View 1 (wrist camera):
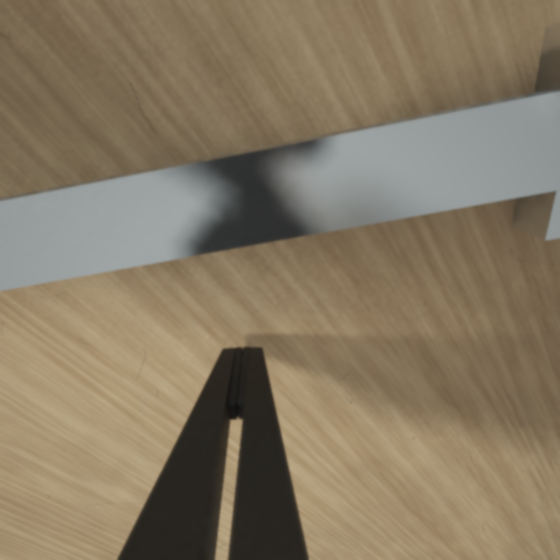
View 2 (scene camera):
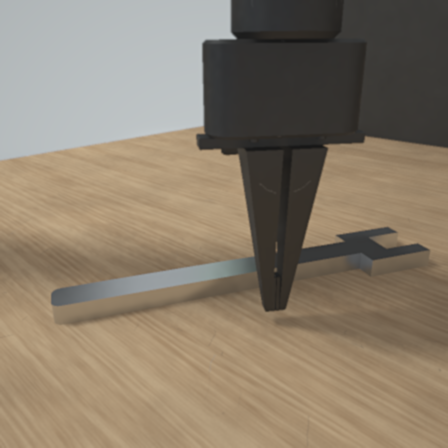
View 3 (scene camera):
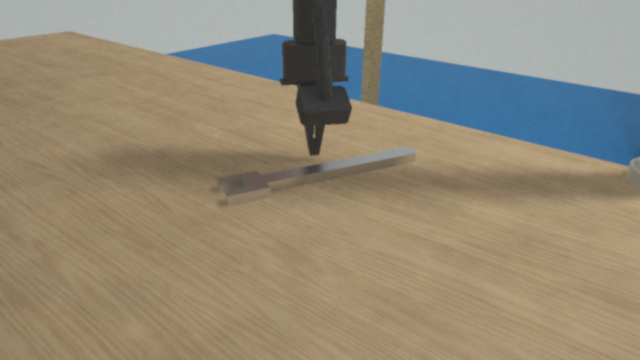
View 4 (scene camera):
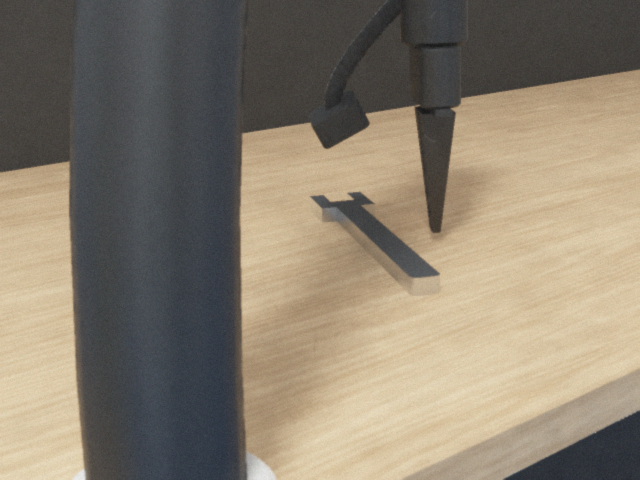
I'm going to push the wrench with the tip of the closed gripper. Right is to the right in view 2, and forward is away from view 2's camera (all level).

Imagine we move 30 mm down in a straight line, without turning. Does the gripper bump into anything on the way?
Yes
